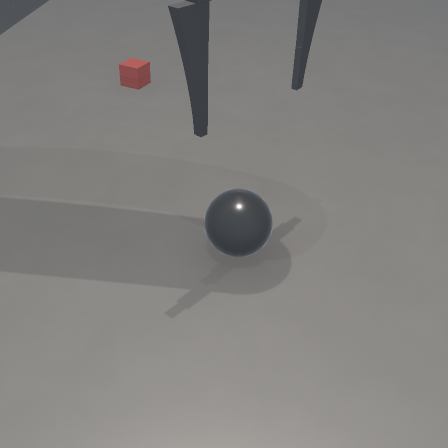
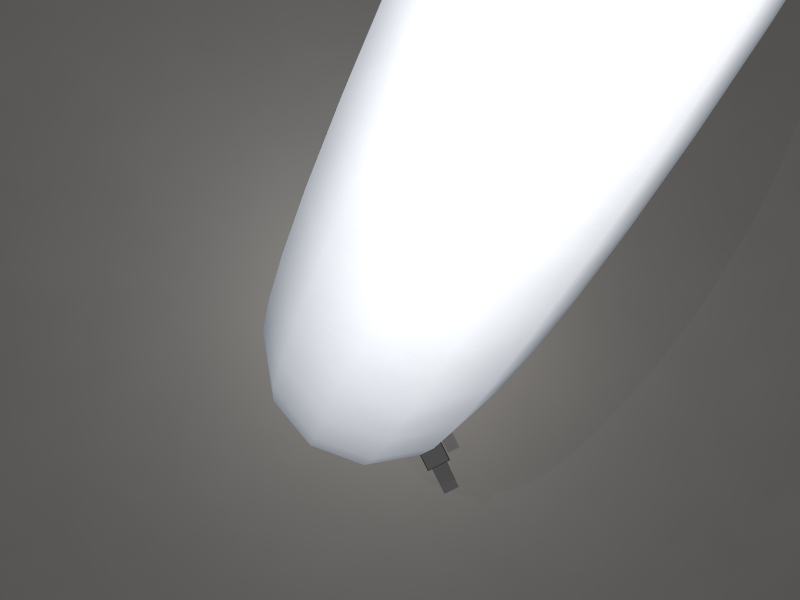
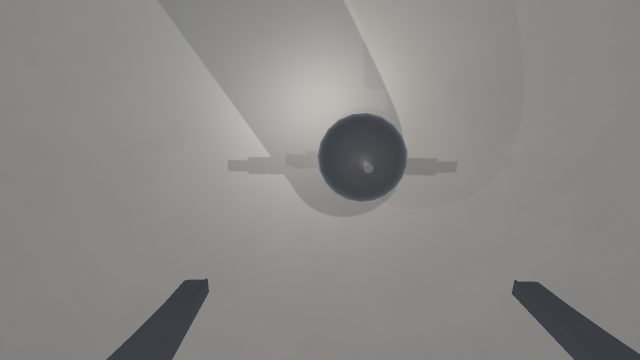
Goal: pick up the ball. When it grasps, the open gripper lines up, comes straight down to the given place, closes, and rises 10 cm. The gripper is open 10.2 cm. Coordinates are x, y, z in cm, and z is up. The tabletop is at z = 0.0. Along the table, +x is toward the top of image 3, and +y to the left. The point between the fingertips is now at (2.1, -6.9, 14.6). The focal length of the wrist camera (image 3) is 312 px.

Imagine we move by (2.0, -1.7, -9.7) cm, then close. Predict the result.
It slips out of the fingers as they lift.

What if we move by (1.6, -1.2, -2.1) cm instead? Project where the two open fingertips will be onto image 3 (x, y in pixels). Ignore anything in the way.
(253, 215) and (518, 217)

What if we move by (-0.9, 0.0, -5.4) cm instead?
(246, 237) and (446, 238)

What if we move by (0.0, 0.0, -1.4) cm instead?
(221, 262) and (490, 264)
